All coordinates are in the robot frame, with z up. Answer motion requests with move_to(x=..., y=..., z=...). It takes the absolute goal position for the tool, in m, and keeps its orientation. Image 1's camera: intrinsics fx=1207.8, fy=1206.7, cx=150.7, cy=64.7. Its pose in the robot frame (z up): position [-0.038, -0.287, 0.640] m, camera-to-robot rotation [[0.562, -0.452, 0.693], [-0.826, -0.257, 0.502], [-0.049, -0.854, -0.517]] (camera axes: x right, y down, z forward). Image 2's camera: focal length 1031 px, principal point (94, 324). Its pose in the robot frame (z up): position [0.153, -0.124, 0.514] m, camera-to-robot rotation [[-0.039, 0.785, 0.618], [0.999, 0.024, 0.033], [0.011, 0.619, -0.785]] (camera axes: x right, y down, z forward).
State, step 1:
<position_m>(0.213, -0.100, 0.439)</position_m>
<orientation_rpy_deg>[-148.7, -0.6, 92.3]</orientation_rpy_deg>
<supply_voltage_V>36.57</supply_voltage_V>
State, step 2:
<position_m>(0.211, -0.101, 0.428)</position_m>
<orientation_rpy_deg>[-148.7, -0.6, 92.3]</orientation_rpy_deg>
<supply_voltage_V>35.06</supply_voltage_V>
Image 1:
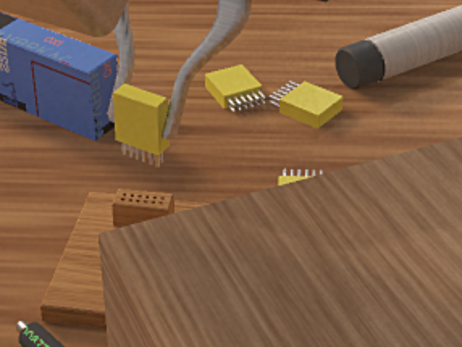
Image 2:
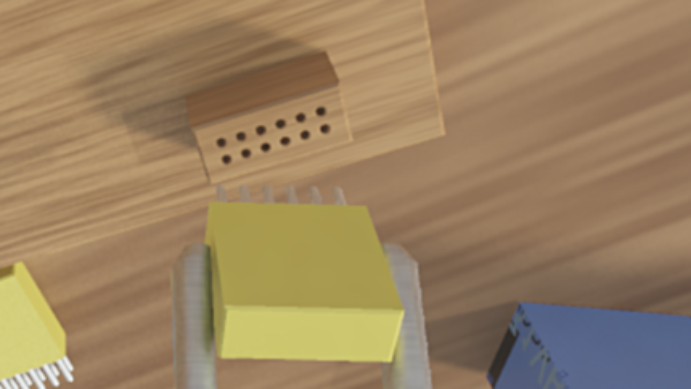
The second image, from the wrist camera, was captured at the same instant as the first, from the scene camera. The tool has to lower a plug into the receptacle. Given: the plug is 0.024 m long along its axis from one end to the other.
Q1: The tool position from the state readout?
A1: (0.211, -0.101, 0.428)

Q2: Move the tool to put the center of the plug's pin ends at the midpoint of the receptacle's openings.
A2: move_to(x=0.213, y=-0.098, z=0.409)

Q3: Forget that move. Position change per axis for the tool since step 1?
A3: (-0.002, -0.001, -0.011)
